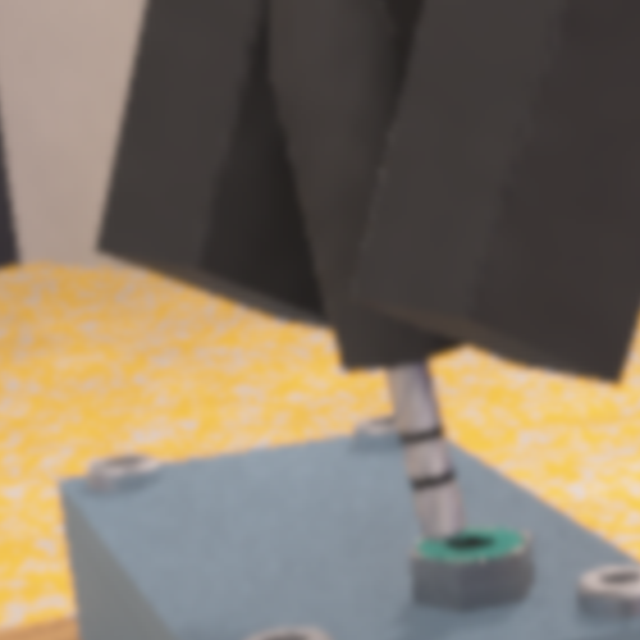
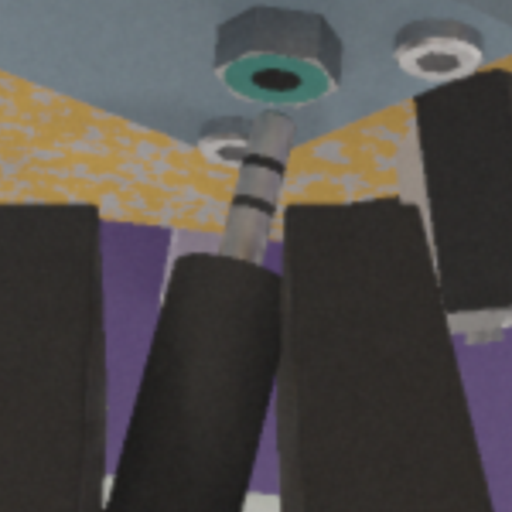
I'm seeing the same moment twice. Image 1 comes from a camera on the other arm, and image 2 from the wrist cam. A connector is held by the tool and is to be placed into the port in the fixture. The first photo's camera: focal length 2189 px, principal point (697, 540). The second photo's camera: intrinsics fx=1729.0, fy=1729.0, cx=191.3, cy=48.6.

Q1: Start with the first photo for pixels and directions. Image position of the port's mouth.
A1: (470, 543)

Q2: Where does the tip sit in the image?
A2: (445, 537)

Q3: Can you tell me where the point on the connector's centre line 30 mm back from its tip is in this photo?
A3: (356, 143)

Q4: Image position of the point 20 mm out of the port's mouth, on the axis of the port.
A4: (449, 288)

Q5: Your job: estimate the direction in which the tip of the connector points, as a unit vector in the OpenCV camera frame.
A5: [0.19, 0.95, 0.23]

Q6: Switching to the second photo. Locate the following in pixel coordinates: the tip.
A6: (276, 117)

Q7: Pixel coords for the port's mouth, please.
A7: (276, 79)

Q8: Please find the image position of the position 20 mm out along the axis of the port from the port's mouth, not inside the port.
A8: (255, 323)

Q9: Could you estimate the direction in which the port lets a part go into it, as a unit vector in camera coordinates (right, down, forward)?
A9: [0.10, -0.88, 0.46]

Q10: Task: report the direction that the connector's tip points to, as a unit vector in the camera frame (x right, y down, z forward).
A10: [0.25, -0.87, 0.43]

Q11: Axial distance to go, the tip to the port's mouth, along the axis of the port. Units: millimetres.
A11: 2 mm

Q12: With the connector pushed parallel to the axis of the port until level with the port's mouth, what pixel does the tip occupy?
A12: (278, 99)

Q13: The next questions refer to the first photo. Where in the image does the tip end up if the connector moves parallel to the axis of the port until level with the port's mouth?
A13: (447, 557)

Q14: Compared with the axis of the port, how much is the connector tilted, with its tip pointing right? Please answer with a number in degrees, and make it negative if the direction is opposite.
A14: +8

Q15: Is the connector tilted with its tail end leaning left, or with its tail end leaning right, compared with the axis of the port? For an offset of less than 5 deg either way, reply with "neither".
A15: Left

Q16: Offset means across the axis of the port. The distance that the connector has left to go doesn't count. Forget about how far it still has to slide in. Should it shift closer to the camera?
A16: No

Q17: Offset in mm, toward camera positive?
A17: 3 mm

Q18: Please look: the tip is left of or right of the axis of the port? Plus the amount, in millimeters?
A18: Left, 2 mm

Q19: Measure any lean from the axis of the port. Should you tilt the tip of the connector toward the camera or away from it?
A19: away

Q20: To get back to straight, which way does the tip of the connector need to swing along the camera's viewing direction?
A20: Away from the camera

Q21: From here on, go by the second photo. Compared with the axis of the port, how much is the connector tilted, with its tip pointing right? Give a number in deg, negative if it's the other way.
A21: +9

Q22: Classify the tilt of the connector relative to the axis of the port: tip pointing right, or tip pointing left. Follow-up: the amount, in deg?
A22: Right, 9 deg
